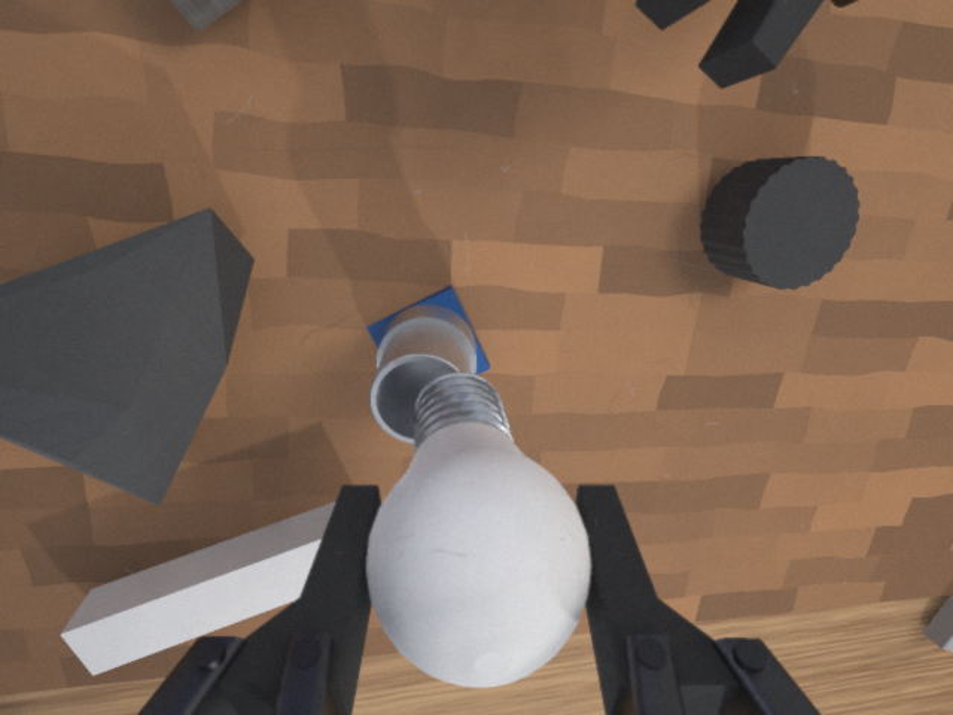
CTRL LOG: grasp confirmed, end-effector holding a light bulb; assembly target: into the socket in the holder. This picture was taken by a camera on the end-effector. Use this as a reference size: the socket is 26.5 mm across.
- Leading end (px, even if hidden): (458, 407)
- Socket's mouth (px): (420, 401)
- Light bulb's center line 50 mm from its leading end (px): (476, 541)
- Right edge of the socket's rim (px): (465, 405)
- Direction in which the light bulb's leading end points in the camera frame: [-0.10, -0.45, 0.89]
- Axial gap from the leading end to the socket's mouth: 3.5 mm
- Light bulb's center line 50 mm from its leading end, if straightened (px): (455, 528)
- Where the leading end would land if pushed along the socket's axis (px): (458, 402)
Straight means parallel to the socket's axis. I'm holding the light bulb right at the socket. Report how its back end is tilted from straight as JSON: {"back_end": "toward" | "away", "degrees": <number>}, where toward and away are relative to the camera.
{"back_end": "away", "degrees": 4}
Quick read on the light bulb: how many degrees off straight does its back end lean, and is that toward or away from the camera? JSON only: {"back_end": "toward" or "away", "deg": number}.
{"back_end": "away", "deg": 4}
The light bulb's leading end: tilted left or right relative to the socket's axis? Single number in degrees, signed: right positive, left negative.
-5
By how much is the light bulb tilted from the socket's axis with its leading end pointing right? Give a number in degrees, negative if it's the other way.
-5
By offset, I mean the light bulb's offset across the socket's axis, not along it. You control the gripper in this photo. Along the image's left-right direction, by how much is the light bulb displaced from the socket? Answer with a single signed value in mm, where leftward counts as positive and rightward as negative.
-11.1 mm
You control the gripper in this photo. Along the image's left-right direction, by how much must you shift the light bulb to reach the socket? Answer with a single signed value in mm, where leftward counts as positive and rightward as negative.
+11.1 mm
